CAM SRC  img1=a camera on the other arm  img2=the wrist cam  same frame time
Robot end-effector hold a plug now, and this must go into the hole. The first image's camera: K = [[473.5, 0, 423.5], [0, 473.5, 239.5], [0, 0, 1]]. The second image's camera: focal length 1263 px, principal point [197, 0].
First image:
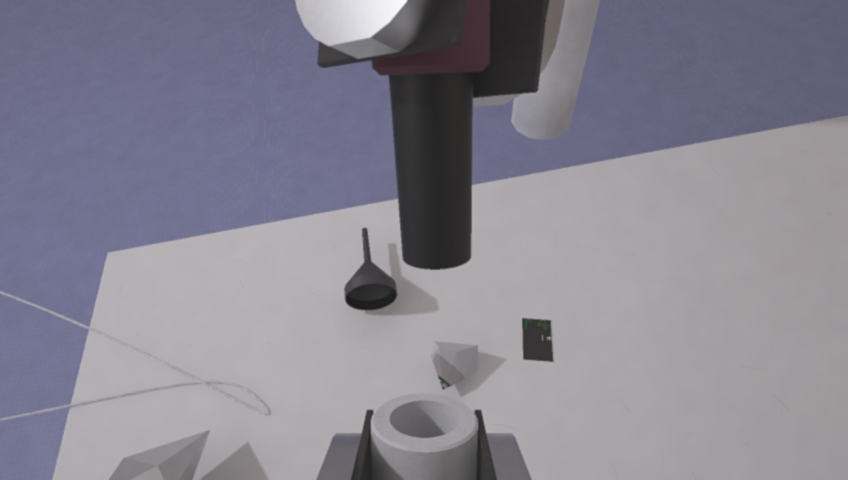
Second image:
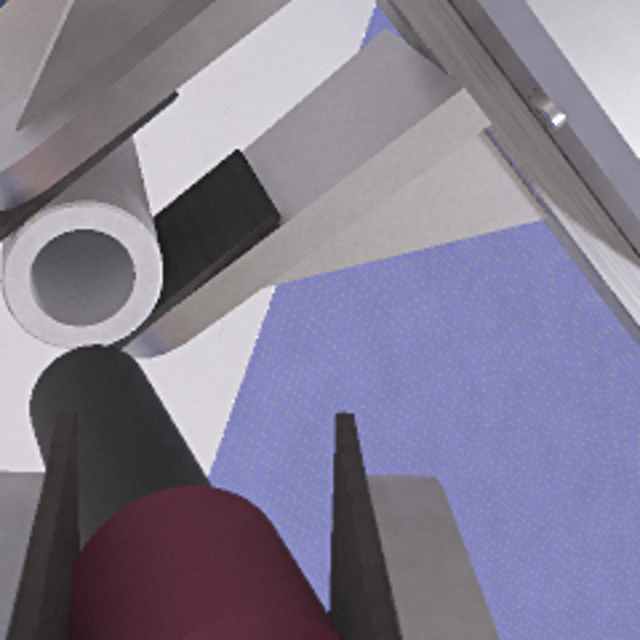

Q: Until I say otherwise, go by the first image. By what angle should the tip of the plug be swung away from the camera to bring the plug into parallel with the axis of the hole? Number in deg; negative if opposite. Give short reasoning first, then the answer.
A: If it were straight, the plug would be seen about 79° from end-on
It's seen about 69° from end-on
Its rear end leans 79 - 69 = 10° closer to the camera, so its tip points farther from the camera
So: -10
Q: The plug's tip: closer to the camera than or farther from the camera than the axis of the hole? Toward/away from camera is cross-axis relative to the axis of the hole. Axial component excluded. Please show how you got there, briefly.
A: The first image: tip at [436, 256], hole at [424, 417]
The second image: tip at [89, 401], hole at [82, 278]
Let g be the gap along the axis, d the offset away from the first image's camera, and s the offset to the right in the first image
s ≈ 1.8 mm
In the first image it looks 23.5 mm out along the axis: 0.87 g + 0.5 d - 0.01 s = 23.5
In the second image it looks -0.4 mm across the axis (right is positive): -0.84 d - 0.55 s = -0.4
Solving: g = 27.4 mm, d = -0.7 mm
So: Closer
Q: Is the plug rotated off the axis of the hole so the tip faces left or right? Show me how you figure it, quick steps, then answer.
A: Tip at [436, 256]
20 mm back along its center line: [432, 124]
If it were straight, that would be at [438, 124]
The difference has a component of 5.9 px left
At about 6.89 px/mm, that's 5.9 / 6.89 = 0.9 mm
Its rear end leans asin(0.9 / 20) = 3° that way, so its tip points right
So: Right
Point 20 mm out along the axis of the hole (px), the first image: [425, 302]
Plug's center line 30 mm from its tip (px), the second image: [185, 615]
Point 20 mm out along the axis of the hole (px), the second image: [91, 374]
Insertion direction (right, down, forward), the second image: [-0.13, -0.24, 0.96]
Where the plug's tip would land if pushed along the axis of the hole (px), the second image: [77, 262]
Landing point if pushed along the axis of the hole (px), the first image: [435, 420]
